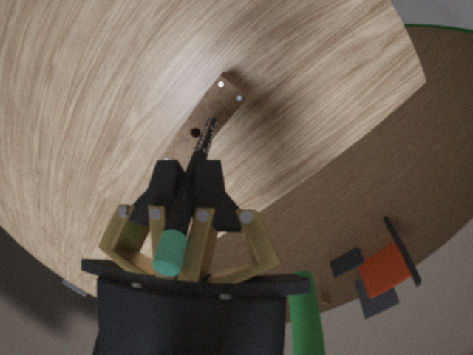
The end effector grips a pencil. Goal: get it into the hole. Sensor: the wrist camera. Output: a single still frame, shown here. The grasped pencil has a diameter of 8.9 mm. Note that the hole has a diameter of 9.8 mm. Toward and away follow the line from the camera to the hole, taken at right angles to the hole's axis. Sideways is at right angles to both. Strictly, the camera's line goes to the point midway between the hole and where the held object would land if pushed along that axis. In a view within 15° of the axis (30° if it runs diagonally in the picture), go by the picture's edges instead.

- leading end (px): (214, 116)
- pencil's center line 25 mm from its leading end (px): (210, 127)
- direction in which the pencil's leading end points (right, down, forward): [0.02, -0.58, 0.81]
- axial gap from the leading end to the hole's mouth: 2.4 mm
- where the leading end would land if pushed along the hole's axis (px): (214, 116)
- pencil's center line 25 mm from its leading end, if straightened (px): (210, 127)

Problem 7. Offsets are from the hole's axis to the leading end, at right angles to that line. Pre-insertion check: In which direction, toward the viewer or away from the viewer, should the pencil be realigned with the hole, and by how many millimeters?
Away from the viewer, 22.6 mm

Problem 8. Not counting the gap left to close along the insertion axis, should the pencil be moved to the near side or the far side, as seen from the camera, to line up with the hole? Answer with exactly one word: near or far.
far

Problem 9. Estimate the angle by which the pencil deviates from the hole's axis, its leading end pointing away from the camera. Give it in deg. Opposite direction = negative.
0
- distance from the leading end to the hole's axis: 24.4 mm
